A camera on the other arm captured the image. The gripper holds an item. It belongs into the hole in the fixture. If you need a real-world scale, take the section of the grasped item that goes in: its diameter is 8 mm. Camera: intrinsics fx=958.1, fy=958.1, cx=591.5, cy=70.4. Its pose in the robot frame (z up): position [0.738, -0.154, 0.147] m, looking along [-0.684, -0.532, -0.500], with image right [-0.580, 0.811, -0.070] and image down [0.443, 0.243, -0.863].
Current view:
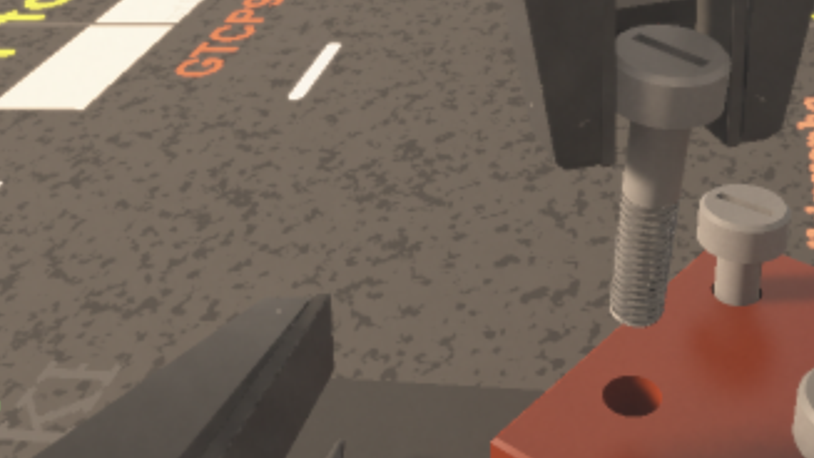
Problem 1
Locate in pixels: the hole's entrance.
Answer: (632,395)
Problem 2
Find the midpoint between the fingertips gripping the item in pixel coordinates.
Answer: (656,142)
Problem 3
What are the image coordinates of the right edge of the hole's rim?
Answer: (662,397)
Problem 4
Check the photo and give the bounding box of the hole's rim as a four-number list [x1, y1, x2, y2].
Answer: [602, 375, 661, 417]
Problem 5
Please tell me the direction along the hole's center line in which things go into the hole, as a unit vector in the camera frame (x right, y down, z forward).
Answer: [-0.02, 0.92, 0.38]
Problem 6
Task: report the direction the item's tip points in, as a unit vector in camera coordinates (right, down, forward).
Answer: [-0.08, 0.87, 0.49]
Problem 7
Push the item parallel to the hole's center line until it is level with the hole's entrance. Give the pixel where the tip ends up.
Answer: (631,391)
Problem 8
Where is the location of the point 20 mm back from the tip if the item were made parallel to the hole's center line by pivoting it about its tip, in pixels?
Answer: (642,186)
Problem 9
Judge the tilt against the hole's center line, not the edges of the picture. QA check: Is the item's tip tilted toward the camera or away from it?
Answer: The tip is tilted 6° away from the camera.
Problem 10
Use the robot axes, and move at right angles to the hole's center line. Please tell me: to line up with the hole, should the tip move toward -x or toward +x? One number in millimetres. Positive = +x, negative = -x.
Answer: +0.7
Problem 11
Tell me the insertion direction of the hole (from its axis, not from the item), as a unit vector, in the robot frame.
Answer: [0.16, 0.00, -0.99]
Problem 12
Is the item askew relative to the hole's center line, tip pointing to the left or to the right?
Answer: Left
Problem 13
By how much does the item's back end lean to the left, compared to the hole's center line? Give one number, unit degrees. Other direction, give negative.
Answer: -3
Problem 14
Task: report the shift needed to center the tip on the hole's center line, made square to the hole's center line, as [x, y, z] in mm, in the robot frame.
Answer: [0.7, 0.5, 0.1]
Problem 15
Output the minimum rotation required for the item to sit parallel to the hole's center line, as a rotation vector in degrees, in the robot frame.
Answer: [6, -4, 1]
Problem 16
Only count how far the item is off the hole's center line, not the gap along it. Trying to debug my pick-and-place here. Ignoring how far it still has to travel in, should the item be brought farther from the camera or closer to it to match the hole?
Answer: Closer
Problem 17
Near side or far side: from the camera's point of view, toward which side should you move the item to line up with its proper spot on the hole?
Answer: Near side
